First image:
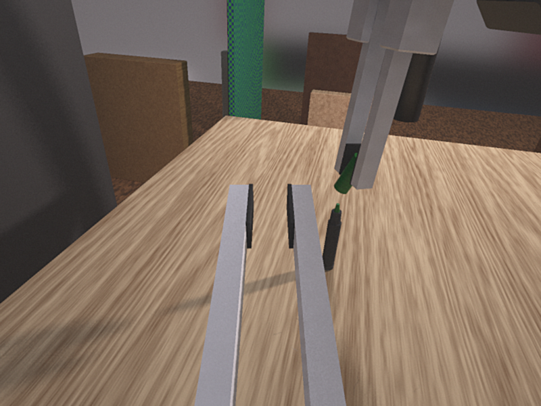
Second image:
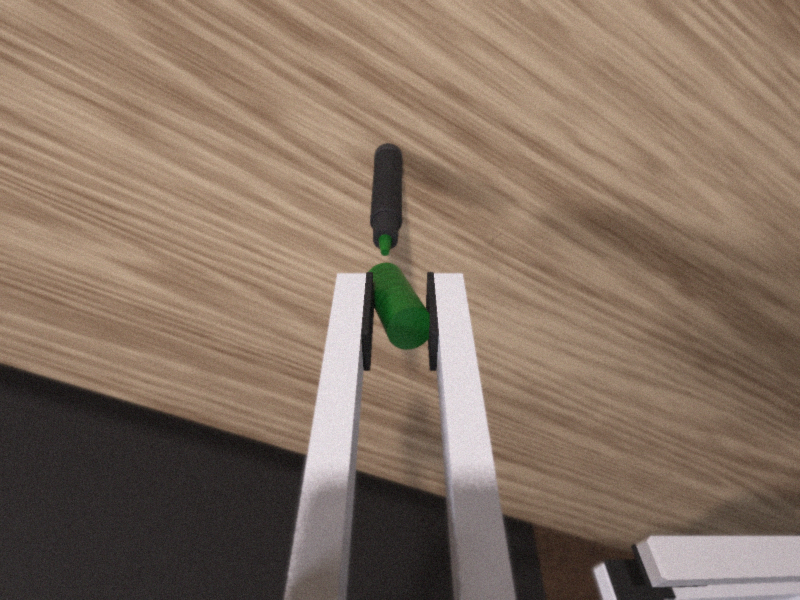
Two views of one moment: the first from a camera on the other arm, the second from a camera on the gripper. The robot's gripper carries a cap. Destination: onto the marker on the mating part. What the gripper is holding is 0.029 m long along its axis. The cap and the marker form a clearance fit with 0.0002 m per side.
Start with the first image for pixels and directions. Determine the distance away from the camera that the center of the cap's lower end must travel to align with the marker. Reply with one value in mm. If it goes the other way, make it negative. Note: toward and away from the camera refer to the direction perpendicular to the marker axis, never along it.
0.1

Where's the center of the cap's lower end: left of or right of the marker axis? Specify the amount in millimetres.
left, 0.1 mm

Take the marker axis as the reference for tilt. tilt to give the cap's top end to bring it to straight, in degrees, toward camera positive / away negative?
-3°

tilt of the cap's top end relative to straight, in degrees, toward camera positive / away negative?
+3°

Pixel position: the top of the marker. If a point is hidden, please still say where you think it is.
(338, 204)

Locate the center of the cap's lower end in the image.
(340, 189)

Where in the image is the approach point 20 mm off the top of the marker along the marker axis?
(342, 180)

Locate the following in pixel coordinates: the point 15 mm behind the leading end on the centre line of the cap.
(351, 173)

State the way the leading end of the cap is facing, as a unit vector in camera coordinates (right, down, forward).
[-0.38, 0.70, 0.60]

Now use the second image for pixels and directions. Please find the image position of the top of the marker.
(384, 252)

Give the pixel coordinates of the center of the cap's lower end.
(384, 280)

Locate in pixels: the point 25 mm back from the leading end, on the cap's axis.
(406, 321)

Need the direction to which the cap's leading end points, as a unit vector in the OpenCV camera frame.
[-0.24, -0.43, 0.87]

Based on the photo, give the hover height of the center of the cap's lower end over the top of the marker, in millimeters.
12.9 mm

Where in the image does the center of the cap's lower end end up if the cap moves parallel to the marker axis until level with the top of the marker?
(385, 253)

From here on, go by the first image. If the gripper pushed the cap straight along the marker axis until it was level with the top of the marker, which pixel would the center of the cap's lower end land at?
(337, 204)

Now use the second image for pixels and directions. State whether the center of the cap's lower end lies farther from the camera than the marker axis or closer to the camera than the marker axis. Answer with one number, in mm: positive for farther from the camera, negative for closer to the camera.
0.2
